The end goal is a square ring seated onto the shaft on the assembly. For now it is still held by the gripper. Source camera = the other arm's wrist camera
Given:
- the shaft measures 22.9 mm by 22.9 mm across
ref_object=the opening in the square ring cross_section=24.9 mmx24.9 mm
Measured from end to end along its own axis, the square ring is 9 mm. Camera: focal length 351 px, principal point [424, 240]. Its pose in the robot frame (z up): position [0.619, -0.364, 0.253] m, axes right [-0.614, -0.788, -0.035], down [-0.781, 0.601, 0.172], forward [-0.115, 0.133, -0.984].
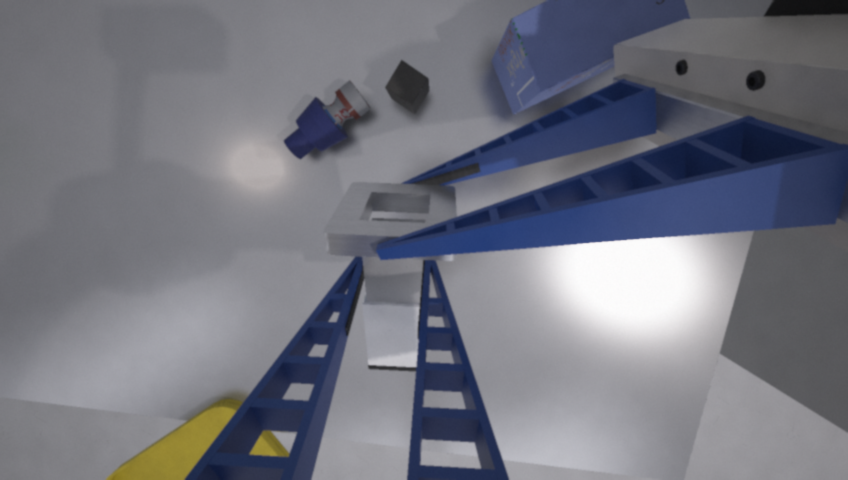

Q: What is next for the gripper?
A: Shift the square ring 1.0 mm left and 1.8 mm towards the camera. Then guide it straight on.
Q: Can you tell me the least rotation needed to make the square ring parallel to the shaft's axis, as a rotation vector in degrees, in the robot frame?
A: [0, 0, 1]
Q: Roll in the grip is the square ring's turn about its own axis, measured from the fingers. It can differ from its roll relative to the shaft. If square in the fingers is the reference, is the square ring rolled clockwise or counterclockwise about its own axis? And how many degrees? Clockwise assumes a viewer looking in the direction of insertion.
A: 0.0 degrees
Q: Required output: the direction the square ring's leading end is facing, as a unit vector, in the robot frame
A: [-0.71, 0.60, -0.36]
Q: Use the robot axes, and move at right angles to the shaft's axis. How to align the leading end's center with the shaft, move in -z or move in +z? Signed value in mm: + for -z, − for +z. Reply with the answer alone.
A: -1.7
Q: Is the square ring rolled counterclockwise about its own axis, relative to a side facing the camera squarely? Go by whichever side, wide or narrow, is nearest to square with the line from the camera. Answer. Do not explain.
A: No
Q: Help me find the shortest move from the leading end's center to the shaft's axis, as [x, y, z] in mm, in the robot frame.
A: [0.0, 1.0, 1.7]
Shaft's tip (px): [395, 232]
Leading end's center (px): [397, 226]
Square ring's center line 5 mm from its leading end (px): [397, 215]
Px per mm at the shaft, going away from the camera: 1.3
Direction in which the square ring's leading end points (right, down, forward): [-0.02, 0.85, 0.52]
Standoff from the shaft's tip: 1.6 mm
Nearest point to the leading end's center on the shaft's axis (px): [395, 228]
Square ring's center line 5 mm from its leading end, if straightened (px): [397, 215]
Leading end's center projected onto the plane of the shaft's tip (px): [397, 229]
